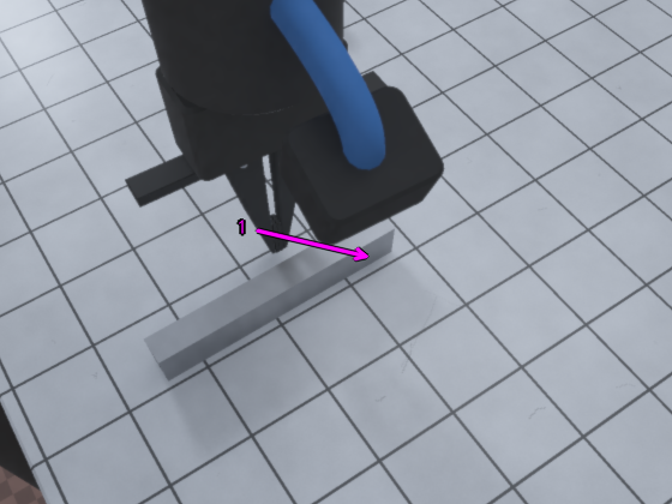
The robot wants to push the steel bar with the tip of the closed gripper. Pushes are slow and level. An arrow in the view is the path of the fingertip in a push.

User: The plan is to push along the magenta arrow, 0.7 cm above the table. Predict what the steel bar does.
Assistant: It slides, and turns clockwise by about 10° (seen from above).
